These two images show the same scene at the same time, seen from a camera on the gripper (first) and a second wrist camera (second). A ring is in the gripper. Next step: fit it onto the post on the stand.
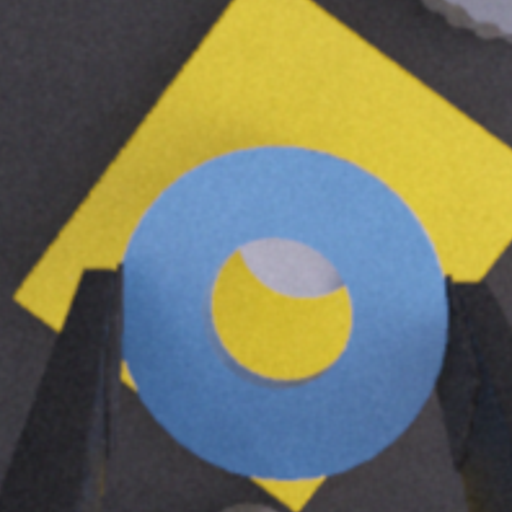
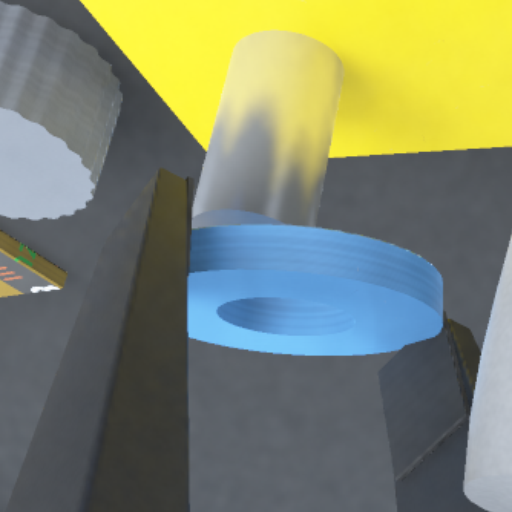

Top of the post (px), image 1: (305, 230)
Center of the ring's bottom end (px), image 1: (282, 306)
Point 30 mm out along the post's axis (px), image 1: (313, 258)
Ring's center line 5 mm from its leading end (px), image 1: (277, 311)
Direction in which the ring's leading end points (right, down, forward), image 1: [0.23, 0.00, 0.97]
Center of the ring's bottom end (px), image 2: (288, 275)
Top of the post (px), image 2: (248, 240)
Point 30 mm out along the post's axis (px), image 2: (212, 402)
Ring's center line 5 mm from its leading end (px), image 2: (286, 305)
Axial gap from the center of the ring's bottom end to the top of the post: 8.8 mm
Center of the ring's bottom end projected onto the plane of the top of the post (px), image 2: (297, 229)
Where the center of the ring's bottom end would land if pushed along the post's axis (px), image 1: (281, 296)

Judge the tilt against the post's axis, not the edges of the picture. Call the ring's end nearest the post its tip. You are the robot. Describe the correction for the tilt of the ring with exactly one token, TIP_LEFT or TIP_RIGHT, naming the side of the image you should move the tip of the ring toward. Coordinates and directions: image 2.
TIP_RIGHT

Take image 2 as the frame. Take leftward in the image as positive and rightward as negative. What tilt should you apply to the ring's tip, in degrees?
-7°

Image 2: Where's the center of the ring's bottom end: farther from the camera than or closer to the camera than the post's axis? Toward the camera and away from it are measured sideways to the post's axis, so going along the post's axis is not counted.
Closer

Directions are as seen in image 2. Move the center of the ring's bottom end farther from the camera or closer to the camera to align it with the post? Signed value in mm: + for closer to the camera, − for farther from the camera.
-8.5

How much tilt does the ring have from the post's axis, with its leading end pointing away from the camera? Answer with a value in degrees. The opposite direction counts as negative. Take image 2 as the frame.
-6

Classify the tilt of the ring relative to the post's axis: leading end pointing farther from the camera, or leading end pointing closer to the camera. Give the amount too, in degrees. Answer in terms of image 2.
6° closer

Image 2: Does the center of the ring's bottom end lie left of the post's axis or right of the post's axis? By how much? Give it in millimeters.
7.9 mm right

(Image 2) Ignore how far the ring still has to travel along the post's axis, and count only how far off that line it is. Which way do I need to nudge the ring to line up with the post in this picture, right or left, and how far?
Left, 7.9 mm

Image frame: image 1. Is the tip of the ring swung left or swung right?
It's swung right.

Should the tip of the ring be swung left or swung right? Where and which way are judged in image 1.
It should be swung left.

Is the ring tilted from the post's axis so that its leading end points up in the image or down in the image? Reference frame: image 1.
Down

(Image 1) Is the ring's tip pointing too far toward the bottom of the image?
Yes
